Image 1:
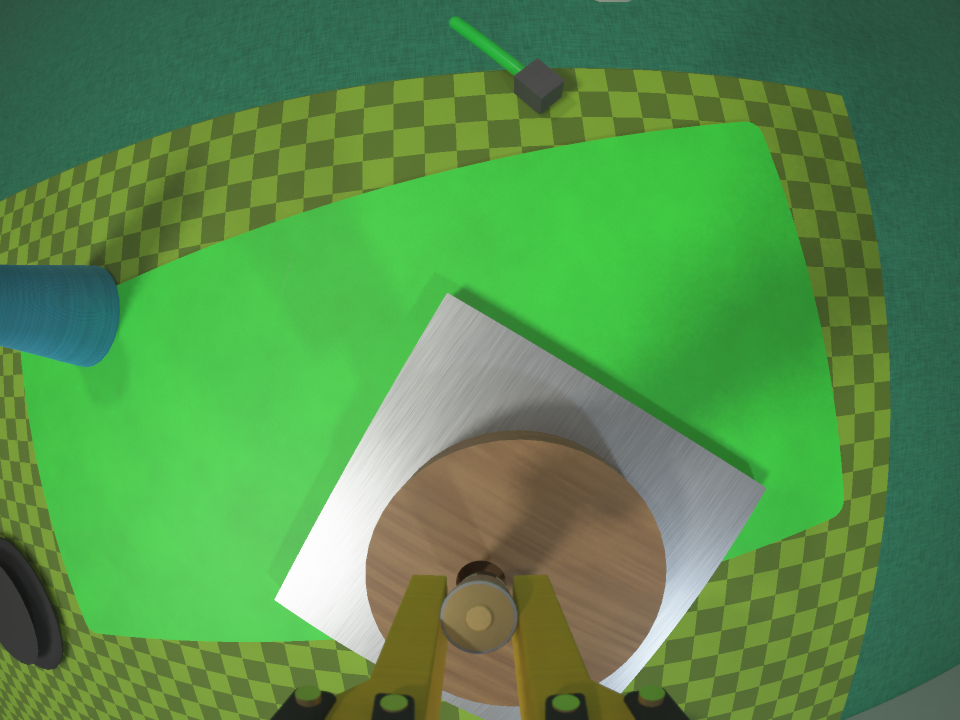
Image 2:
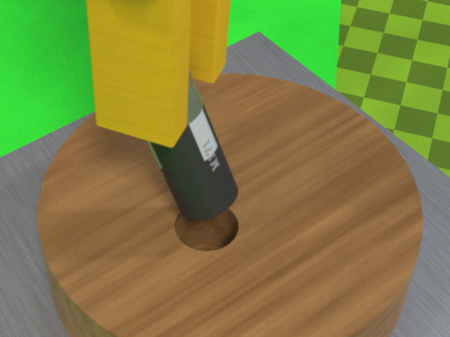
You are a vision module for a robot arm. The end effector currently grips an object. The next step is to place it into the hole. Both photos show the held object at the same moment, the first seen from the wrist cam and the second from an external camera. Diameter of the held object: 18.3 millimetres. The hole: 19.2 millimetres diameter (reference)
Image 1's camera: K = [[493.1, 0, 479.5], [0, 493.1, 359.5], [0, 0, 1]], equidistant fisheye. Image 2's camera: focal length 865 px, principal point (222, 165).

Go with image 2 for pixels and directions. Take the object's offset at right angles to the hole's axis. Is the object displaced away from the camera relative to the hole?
Yes
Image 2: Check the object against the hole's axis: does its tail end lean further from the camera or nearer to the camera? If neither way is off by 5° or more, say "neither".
further
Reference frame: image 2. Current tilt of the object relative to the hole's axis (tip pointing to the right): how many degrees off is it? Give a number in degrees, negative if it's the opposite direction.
19
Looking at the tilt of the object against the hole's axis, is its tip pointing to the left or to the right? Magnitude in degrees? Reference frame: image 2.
right, 19°
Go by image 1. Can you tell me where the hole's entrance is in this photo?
(481, 583)
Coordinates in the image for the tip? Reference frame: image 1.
(483, 595)
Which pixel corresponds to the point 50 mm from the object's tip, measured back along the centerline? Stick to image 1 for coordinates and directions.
(480, 610)
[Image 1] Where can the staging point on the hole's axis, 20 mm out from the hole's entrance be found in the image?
(477, 606)
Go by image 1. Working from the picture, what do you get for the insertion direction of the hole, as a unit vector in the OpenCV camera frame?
[0.06, 0.02, 1.00]
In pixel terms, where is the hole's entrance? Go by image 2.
(206, 225)
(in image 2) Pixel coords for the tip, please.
(208, 199)
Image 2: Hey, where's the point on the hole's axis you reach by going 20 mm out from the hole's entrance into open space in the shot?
(207, 180)
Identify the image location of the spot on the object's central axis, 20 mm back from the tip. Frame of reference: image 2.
(185, 146)
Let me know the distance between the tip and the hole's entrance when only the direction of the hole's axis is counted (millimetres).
11 mm
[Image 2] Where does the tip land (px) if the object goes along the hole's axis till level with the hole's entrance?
(208, 222)
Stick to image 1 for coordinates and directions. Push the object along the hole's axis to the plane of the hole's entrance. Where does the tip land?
(484, 583)
